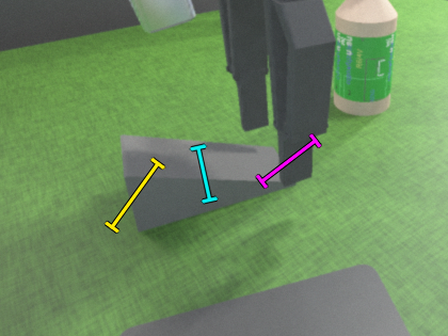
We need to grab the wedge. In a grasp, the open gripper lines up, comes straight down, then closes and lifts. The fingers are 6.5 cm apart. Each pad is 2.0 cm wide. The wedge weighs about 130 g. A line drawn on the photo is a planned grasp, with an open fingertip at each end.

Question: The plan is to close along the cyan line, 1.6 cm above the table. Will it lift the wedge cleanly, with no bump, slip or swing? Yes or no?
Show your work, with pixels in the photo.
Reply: Open fingertips: (198, 147) and (209, 199)
Way in: clear.
The fingers overlap it by 1.6 cm from their tips.
Width at the pads: 5.1 cm
Once gripped, the pads press on it head-on.
Weight: about 130 g
Center of mass: (189, 175), 1.0 cm horizontally from the middle of where it's gripped
The pads can hold that.
Answer: Yes
